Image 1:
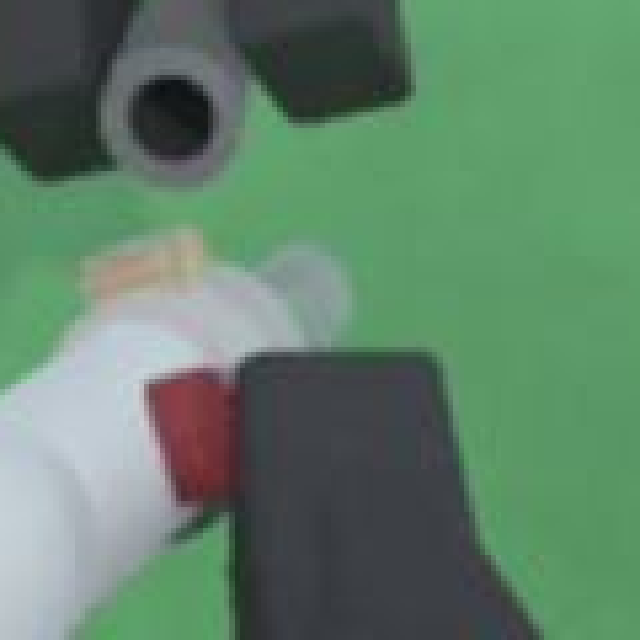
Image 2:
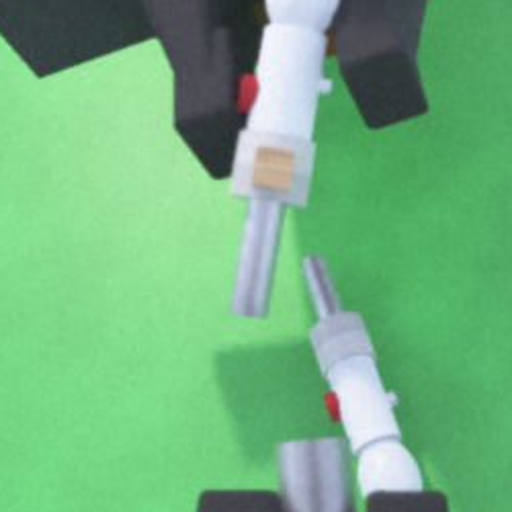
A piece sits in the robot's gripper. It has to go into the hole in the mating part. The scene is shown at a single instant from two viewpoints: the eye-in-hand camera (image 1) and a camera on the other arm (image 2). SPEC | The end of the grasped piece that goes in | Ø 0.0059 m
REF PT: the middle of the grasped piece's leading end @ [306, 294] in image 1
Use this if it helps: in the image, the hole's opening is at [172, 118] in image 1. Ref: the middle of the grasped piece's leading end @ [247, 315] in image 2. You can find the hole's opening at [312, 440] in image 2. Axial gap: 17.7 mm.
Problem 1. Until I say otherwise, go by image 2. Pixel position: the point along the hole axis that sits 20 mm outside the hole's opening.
[300, 285]
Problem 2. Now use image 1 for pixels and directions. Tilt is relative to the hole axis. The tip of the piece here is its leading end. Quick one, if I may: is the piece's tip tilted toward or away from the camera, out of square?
Away
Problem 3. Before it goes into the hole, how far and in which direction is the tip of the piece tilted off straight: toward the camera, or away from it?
3.8° away from the camera
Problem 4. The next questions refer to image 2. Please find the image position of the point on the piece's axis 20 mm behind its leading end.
[271, 178]
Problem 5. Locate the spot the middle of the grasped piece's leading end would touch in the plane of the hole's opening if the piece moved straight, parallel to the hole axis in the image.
[254, 447]
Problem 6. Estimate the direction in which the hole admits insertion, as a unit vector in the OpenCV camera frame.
[0.09, 0.92, -0.39]
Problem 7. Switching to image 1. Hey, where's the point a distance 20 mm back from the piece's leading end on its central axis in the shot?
[186, 388]
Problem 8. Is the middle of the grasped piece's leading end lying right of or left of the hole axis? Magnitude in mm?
10.4 mm right
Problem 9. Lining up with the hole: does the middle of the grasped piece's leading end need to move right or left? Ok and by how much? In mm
10.4 mm left
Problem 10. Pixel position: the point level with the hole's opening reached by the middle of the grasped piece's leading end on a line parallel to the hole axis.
[314, 192]
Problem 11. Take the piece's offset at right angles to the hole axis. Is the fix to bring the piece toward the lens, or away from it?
Toward the lens, 2.9 mm.
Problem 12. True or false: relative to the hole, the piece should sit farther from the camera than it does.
False
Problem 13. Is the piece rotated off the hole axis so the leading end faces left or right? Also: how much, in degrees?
17.5 degrees right
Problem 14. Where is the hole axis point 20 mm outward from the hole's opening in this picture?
[143, 224]
